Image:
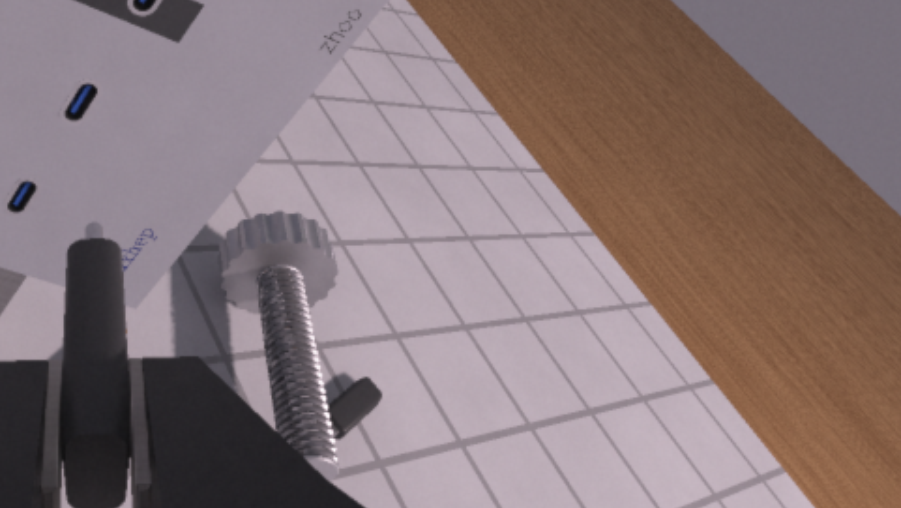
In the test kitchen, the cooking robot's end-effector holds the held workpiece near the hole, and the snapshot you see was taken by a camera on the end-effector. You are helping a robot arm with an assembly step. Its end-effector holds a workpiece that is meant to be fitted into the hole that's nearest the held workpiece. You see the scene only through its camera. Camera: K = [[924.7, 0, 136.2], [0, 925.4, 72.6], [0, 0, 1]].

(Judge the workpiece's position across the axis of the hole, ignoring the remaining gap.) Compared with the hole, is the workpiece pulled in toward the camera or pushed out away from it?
Pulled in
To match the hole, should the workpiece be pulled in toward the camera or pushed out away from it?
Pushed out
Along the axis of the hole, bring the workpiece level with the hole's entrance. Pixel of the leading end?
(98, 95)
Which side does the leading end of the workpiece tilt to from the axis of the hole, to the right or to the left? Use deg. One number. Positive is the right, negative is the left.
-1
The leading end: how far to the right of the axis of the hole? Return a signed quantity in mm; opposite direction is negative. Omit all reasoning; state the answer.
3.0
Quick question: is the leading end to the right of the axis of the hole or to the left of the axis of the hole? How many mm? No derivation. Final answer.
right, 3.0 mm
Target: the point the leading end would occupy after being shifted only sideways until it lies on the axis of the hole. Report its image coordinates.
(73, 253)
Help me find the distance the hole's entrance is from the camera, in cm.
15.9 cm
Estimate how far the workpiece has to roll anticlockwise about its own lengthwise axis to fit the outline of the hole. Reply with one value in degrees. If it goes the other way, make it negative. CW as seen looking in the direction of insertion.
-26
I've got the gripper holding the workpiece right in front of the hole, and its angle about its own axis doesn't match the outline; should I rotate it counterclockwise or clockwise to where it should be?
Rotate it 26° clockwise.
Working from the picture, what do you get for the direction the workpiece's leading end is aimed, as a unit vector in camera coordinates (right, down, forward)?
[-0.05, -0.39, 0.92]
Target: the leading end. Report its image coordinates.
(94, 246)
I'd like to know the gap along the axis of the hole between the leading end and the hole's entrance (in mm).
33.3 mm
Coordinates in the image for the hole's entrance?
(80, 102)
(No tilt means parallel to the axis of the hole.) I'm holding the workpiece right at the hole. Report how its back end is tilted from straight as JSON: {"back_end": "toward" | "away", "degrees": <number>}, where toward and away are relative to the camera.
{"back_end": "toward", "degrees": 16}
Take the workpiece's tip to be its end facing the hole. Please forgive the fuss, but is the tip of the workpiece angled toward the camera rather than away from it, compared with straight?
No
